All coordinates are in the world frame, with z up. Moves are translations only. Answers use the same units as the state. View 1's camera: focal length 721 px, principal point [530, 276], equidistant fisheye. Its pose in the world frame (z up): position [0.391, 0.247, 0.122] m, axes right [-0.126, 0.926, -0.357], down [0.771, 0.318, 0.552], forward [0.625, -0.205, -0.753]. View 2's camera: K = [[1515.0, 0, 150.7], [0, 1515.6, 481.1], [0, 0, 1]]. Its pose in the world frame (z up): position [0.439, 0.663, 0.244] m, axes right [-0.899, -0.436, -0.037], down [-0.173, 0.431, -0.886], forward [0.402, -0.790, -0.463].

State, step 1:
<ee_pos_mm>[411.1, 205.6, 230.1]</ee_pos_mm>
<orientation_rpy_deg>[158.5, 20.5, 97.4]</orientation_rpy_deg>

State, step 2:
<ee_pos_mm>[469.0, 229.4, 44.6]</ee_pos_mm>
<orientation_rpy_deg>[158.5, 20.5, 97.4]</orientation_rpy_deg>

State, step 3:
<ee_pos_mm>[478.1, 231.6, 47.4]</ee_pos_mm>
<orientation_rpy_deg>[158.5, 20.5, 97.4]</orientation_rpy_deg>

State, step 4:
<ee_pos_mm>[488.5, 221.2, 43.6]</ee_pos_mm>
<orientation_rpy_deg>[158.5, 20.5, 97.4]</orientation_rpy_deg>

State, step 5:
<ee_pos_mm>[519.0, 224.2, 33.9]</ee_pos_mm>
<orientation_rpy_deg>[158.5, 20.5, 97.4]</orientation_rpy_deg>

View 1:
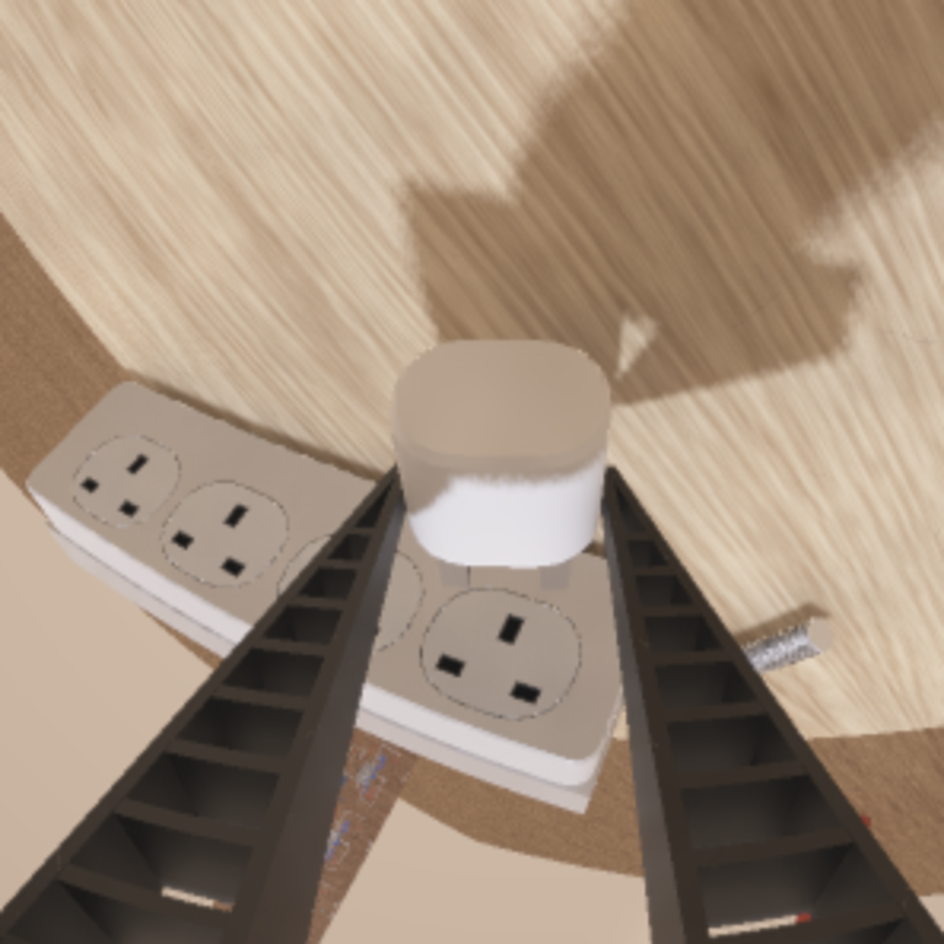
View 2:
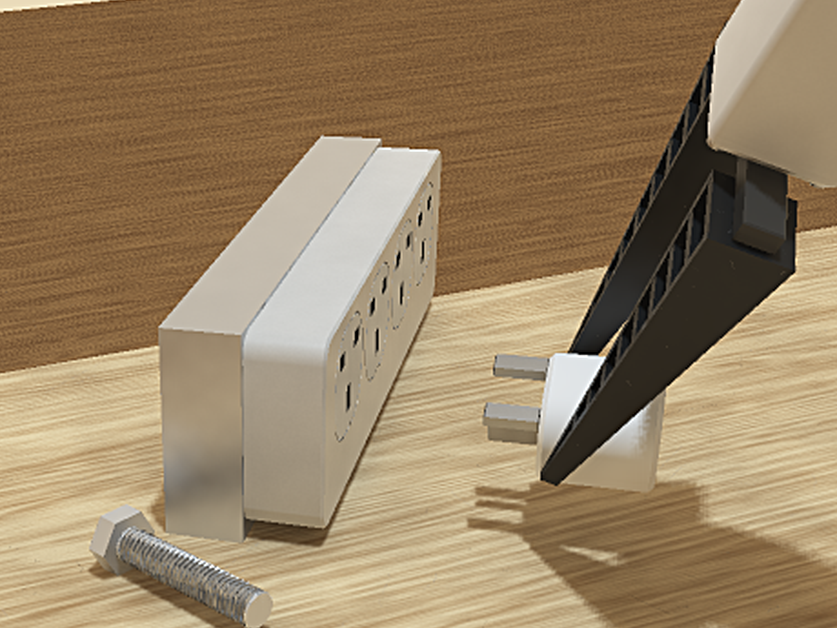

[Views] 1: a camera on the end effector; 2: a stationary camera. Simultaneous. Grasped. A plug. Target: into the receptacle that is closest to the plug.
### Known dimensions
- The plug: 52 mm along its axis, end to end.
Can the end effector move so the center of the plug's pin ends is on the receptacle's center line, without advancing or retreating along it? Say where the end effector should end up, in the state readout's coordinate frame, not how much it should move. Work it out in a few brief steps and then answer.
Now at [519.0, 224.2, 33.9]
Move by [0.0, 0.2, 7.4]
x: 519.0 + 0.0 = 519.0
y: 224.2 + 0.2 = 224.4
z: 33.9 + 7.4 = 41.3
Final answer: [519.0, 224.4, 41.3]
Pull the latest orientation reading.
[158.5, 20.5, 97.4]
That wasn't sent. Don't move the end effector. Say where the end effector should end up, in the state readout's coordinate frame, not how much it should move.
[519.0, 224.2, 33.9]
